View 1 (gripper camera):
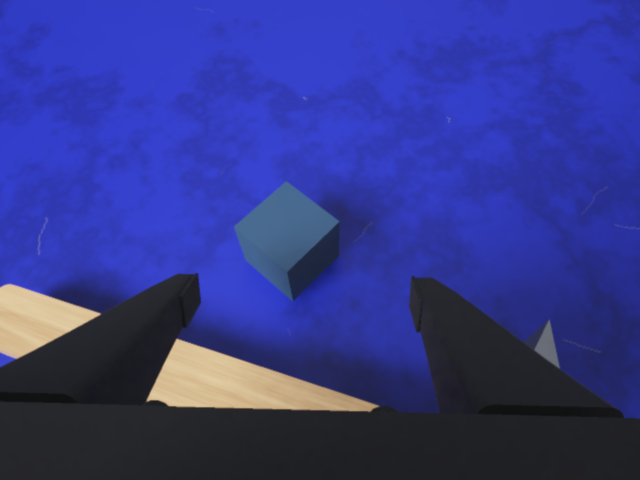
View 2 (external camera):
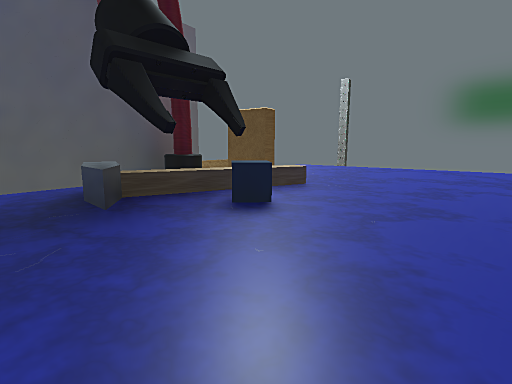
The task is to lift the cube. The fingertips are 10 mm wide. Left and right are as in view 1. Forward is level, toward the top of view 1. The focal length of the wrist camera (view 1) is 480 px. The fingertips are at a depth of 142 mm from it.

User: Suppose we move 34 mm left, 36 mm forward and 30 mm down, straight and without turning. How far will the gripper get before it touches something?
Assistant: About 47 mm

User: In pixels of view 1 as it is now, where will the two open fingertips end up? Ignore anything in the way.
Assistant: (144, 235) and (302, 237)

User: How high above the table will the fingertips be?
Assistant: 21 mm

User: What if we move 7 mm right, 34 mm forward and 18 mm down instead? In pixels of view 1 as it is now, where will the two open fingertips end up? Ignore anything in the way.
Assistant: (242, 222) and (413, 224)

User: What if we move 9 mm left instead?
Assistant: (171, 288) and (380, 291)

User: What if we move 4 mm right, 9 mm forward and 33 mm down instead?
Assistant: (235, 300) and (405, 303)
